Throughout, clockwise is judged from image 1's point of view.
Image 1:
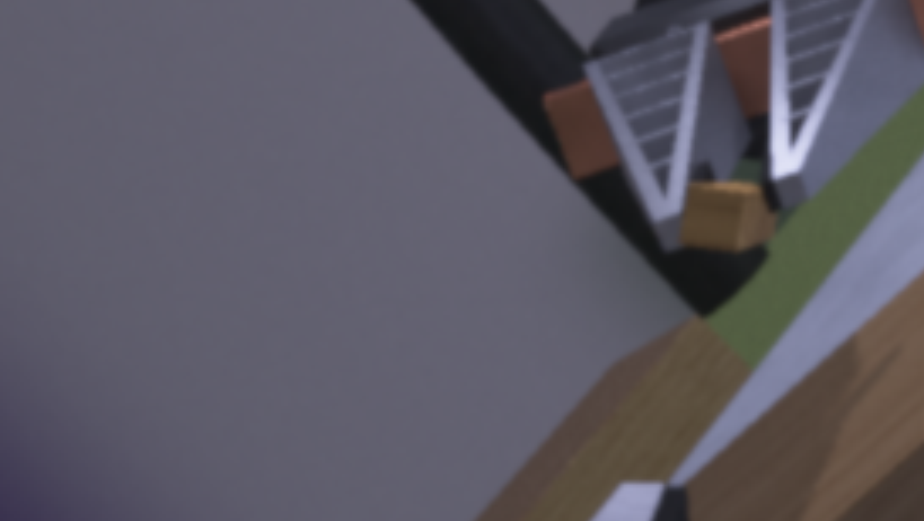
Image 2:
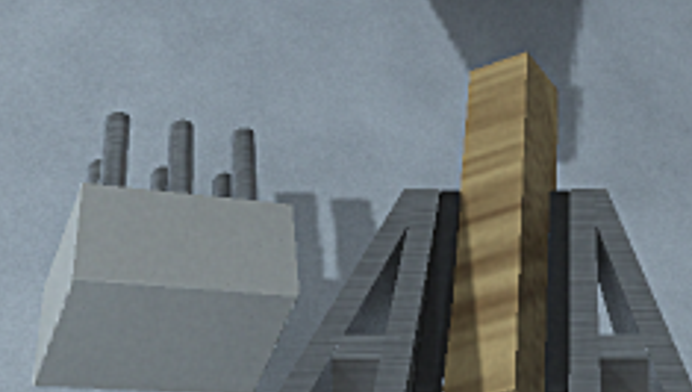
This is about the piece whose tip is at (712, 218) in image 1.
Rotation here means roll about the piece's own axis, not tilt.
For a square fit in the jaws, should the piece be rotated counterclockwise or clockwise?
counterclockwise

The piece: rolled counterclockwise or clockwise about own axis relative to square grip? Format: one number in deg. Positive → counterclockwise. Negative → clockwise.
-27

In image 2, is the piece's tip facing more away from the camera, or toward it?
away
